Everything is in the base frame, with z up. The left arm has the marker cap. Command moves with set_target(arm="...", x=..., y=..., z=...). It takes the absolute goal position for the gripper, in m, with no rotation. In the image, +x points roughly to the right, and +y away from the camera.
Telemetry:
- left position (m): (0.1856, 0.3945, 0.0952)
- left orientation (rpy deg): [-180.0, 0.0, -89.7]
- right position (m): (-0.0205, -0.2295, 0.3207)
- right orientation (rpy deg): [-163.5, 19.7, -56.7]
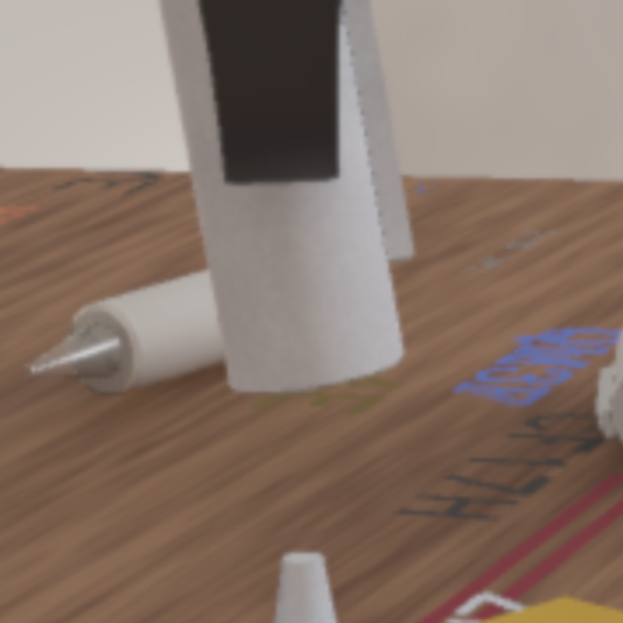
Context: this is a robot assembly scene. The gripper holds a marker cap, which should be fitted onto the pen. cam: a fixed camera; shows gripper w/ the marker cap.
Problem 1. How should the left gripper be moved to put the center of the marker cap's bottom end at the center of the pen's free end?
set_target(arm="left", x=0.1837, y=0.3951, z=0.0774)
